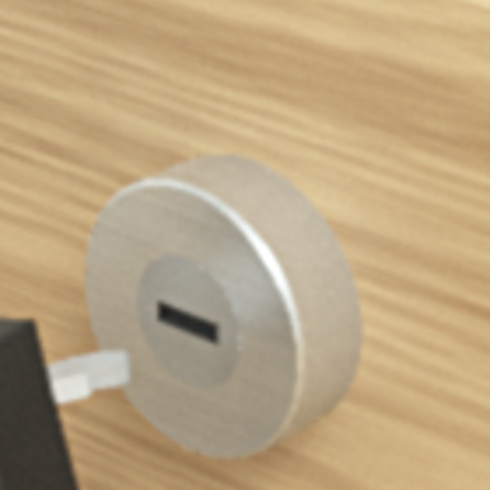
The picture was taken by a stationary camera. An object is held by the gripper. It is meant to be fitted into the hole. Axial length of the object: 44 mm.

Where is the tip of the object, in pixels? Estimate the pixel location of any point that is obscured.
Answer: (119, 361)
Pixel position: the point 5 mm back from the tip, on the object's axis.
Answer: (84, 375)
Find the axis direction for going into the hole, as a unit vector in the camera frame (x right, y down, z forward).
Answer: [0.65, -0.32, 0.68]
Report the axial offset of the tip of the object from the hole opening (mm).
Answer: 6.7
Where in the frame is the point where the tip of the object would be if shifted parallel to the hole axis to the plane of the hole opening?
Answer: (166, 338)
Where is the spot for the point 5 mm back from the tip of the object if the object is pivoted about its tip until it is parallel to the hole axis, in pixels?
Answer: (84, 379)
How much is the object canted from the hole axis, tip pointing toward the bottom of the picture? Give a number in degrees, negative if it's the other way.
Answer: +4
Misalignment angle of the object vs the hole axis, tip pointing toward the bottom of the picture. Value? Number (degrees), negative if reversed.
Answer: +4
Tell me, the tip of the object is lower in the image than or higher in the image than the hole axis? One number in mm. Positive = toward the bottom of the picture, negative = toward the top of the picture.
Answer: +0.5
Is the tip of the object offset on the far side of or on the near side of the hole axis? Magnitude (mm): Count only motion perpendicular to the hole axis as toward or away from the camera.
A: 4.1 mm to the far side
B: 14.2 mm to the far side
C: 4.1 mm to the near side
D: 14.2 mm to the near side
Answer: A
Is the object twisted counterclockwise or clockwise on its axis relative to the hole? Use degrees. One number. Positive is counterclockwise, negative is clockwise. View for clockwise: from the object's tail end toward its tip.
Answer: +18
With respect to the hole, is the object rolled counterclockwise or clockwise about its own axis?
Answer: Counterclockwise
